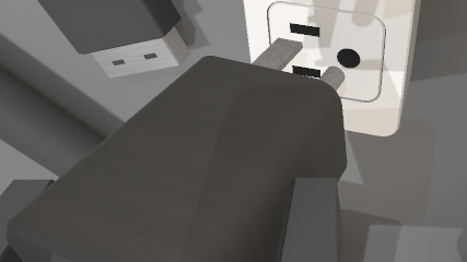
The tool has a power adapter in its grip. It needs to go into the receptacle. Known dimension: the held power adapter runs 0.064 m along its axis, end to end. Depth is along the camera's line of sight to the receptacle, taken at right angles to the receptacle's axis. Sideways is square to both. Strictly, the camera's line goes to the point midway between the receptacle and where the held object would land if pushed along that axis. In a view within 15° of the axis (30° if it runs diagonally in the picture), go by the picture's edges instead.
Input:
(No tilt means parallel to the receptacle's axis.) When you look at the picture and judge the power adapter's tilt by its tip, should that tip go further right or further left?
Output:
The tip should go further left.
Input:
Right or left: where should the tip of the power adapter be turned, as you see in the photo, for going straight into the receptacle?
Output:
left
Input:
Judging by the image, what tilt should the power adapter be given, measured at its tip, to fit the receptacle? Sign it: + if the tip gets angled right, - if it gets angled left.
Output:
-11°
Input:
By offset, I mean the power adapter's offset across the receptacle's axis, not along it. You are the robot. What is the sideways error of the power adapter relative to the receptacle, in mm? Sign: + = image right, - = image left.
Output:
-1 mm
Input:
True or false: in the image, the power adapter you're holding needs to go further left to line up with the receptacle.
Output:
False
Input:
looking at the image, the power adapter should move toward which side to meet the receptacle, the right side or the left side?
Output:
the right side
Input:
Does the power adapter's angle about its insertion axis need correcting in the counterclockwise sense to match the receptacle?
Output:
No.
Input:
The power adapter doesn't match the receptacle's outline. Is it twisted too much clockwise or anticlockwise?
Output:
anticlockwise
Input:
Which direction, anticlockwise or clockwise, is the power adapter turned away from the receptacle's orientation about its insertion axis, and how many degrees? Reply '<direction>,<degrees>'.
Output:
anticlockwise,6
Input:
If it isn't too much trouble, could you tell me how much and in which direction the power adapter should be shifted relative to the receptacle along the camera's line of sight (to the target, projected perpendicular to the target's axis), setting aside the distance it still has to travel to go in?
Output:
1 mm away from the camera
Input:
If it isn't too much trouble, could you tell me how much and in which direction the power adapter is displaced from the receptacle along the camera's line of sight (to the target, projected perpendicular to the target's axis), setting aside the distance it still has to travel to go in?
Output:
1 mm toward the camera
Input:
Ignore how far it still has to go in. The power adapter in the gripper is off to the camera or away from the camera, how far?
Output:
To the camera, 1 mm.
